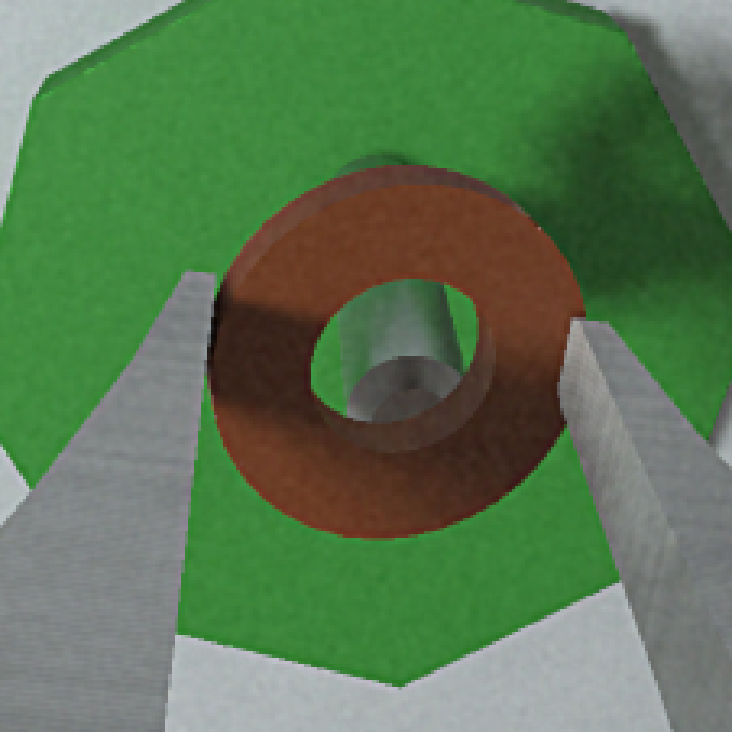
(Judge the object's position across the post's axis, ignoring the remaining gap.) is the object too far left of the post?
yes
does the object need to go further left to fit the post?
no
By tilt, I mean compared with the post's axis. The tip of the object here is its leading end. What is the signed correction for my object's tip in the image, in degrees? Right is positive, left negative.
9.7°
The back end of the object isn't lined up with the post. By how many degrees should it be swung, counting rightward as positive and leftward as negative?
-9.7°
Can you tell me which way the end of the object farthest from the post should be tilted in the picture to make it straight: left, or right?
Left
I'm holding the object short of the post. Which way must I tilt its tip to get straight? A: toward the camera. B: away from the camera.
B
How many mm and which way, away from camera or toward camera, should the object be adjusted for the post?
13.9 mm away from the camera.
